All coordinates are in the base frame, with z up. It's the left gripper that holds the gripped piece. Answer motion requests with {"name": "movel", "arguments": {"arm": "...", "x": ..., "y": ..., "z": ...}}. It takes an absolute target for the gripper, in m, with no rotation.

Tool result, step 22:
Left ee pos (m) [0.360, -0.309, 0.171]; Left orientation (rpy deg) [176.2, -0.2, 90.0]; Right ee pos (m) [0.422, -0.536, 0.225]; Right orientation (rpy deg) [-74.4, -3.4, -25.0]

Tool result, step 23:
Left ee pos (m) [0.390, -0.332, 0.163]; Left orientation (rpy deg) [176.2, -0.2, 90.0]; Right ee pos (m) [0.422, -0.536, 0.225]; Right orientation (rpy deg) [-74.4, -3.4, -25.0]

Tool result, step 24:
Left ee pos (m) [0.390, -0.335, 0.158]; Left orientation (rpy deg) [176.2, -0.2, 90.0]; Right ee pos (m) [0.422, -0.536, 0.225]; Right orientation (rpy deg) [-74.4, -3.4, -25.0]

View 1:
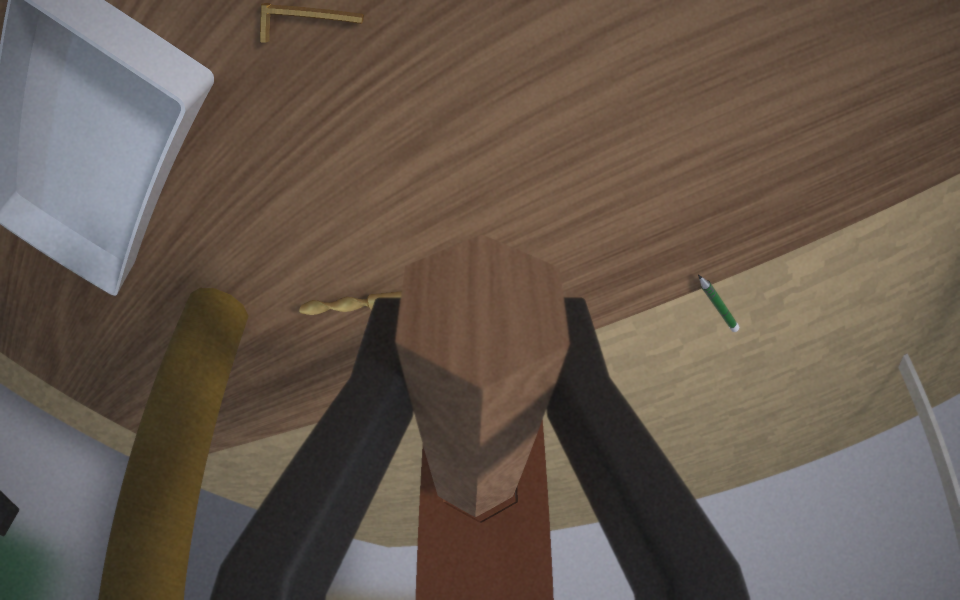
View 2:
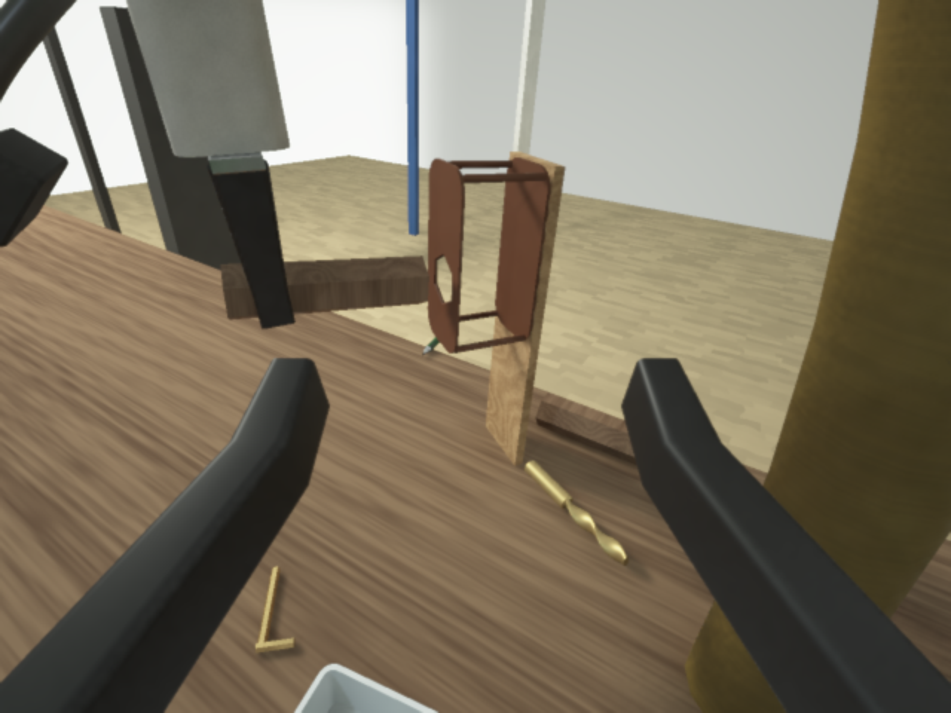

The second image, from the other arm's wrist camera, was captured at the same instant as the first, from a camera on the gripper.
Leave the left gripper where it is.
{"name": "movel", "arguments": {"arm": "left", "x": 0.390, "y": -0.335, "z": 0.158}}
